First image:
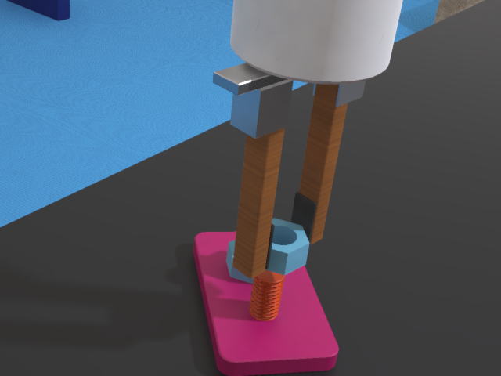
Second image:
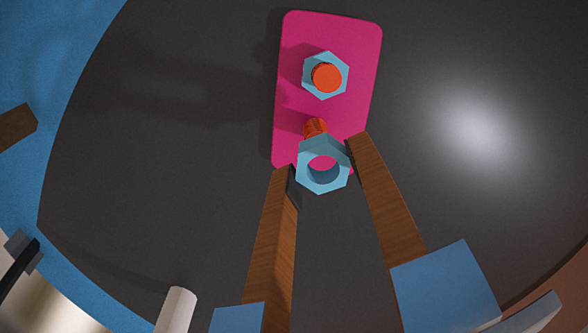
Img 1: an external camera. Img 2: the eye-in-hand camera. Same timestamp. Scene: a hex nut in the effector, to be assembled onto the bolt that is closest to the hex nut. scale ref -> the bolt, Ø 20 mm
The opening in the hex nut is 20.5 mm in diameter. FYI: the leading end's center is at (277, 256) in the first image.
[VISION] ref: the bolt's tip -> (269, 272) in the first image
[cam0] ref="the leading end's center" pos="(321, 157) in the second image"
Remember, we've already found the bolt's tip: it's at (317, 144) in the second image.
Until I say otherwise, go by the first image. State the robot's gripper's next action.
Shift the hex nut 3.1 mm left and 2.2 mm away from the camera. Then slide it straight on.
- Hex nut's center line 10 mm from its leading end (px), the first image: (279, 244)
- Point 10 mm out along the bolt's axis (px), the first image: (272, 260)
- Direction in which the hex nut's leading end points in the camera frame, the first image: [-0.10, 0.84, 0.53]
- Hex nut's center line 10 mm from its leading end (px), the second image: (322, 164)
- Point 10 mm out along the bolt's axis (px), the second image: (318, 149)
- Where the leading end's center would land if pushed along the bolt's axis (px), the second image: (320, 148)
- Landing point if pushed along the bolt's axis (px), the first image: (274, 275)
